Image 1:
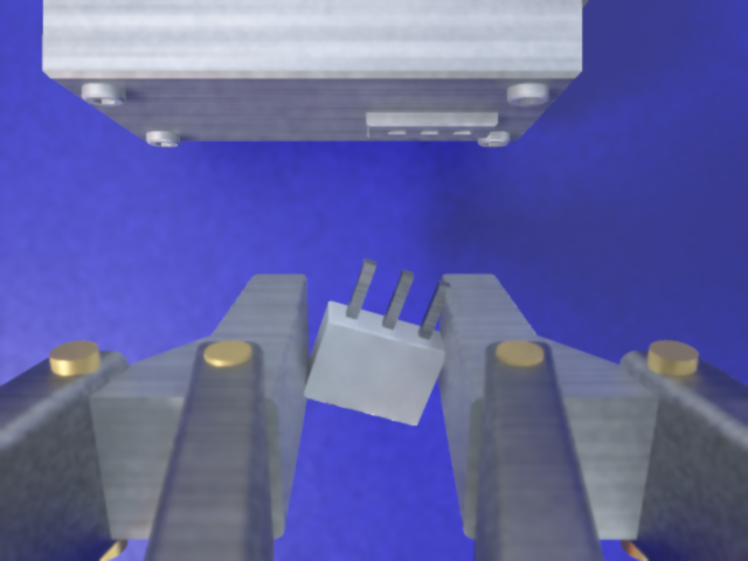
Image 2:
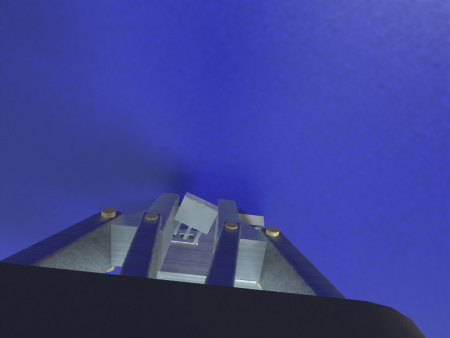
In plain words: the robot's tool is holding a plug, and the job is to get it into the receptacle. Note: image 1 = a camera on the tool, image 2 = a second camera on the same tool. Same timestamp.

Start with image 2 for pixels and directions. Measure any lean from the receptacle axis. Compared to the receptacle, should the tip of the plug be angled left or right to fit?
Right.
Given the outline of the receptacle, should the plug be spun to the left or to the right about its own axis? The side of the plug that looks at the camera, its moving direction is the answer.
Right
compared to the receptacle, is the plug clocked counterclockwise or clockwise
clockwise
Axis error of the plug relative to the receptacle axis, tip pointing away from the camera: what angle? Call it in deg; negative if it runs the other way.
-22
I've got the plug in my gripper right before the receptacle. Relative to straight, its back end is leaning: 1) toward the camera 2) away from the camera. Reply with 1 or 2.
2
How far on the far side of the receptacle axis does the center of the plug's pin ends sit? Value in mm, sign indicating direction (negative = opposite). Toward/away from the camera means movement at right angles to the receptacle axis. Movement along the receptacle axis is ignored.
-18
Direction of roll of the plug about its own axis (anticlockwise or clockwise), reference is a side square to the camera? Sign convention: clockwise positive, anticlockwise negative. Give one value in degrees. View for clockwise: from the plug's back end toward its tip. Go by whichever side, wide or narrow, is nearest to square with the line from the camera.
-3
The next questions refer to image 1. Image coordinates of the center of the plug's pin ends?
(408, 273)
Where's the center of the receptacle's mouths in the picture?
(429, 132)
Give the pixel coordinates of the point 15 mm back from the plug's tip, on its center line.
(371, 369)
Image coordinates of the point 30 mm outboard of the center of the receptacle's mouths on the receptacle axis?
(430, 328)
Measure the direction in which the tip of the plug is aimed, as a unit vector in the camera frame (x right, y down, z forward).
[0.32, -0.87, -0.38]
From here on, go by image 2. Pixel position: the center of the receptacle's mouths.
(181, 235)
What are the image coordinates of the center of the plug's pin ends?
(184, 238)
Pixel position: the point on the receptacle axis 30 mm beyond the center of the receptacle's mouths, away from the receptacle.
(182, 198)
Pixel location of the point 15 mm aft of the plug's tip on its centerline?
(197, 211)
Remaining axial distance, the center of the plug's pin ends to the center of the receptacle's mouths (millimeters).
22 mm
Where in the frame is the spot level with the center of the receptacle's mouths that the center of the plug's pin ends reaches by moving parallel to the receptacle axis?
(183, 264)
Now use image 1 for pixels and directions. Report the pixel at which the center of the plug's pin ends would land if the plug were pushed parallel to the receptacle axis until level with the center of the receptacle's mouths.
(407, 102)
